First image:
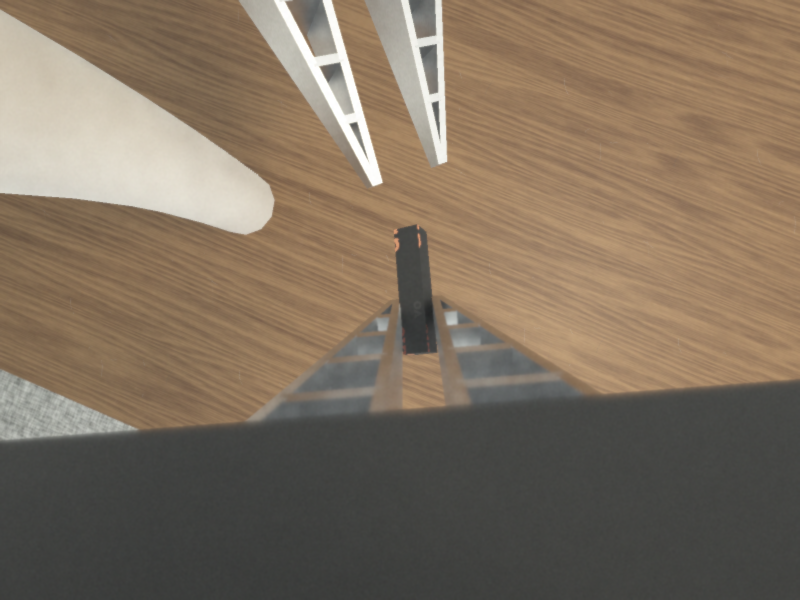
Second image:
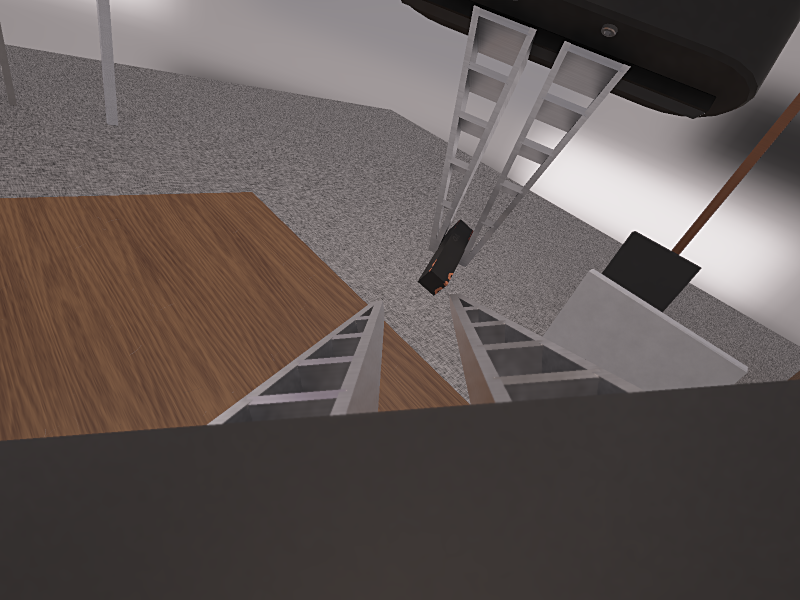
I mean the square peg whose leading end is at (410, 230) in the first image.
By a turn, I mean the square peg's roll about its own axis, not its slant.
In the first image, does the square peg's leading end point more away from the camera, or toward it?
away
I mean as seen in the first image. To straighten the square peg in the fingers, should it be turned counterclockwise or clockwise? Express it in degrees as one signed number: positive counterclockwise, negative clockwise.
-21
